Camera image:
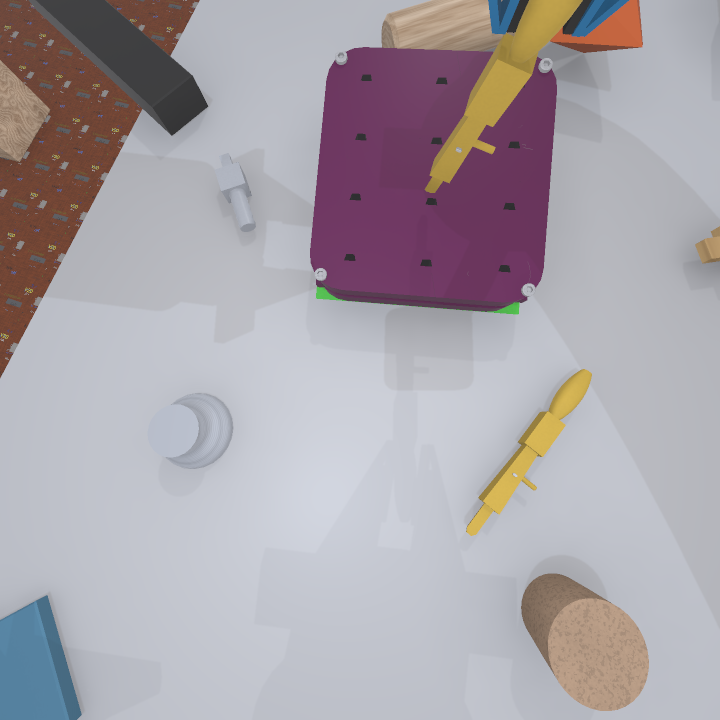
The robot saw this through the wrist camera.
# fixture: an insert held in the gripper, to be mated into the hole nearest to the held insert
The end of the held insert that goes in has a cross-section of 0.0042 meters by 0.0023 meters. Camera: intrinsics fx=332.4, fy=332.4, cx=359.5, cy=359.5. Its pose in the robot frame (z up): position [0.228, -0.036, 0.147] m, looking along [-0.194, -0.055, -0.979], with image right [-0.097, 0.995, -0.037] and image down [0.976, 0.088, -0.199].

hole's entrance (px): [431, 201]
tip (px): [429, 190]
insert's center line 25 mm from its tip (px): [456, 149]
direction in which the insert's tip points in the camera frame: [-0.14, 0.02, 0.99]
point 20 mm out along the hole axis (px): [441, 172]
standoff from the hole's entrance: 5.7 mm
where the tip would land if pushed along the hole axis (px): [426, 198]
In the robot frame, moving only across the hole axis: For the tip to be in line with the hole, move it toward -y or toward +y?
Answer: +y
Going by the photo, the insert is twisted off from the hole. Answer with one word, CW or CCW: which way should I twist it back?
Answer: CCW
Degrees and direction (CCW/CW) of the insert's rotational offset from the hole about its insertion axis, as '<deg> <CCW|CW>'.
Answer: 12 CW
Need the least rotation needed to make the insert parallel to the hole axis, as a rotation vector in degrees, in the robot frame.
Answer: [11, 0, -2]
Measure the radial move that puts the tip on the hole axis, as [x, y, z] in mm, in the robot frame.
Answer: [1.2, 2.0, -0.2]
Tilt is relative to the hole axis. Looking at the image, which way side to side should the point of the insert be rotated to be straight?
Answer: Right
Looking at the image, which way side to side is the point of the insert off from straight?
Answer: Left
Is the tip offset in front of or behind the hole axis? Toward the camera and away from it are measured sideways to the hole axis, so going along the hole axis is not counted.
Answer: behind
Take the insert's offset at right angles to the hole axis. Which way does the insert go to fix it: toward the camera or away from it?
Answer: Toward the camera, 0.8 mm.
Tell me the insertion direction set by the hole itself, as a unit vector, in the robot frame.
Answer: [-0.17, 0.00, -0.99]
